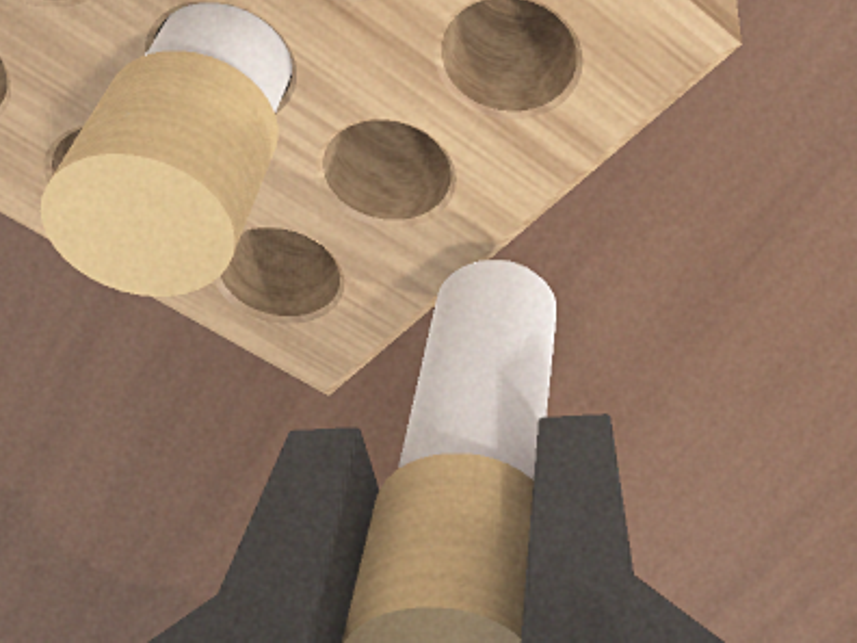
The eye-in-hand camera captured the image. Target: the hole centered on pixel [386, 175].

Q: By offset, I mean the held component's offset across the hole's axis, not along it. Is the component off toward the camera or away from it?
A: away
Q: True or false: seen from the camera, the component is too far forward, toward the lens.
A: False
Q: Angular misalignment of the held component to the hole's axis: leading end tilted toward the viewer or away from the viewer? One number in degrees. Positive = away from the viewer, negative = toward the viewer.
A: 3
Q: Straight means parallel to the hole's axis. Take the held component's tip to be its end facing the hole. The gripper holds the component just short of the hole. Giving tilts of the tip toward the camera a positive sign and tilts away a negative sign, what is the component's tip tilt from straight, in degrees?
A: -3°
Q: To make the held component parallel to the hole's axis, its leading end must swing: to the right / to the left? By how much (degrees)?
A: Left, 1°
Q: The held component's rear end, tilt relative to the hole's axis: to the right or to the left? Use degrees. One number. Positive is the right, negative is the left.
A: -1
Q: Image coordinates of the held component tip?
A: (497, 301)
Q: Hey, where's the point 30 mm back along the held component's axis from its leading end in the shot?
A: (460, 533)
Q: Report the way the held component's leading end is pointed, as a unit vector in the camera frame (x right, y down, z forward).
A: [-0.01, -0.54, 0.84]
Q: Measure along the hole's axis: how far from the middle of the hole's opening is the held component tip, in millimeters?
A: 5.3 mm
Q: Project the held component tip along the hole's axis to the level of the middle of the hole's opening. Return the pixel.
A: (502, 267)
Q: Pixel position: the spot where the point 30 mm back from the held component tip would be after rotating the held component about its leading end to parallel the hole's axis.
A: (464, 546)
